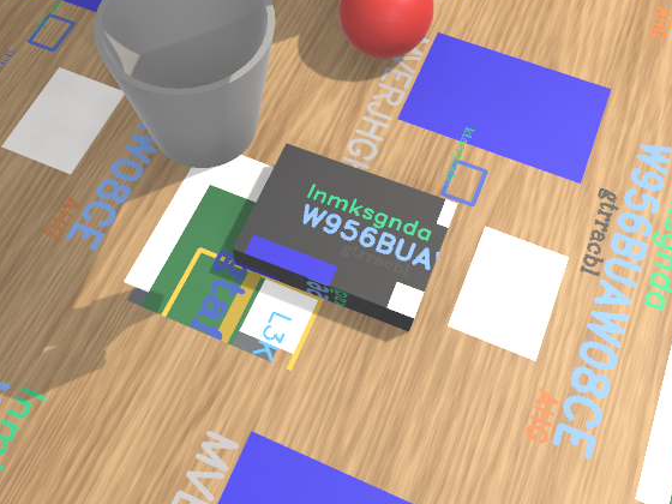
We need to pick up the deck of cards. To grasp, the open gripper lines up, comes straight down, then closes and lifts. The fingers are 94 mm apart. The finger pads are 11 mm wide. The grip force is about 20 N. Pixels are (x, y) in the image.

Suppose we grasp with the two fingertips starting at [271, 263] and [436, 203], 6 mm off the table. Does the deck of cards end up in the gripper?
No.
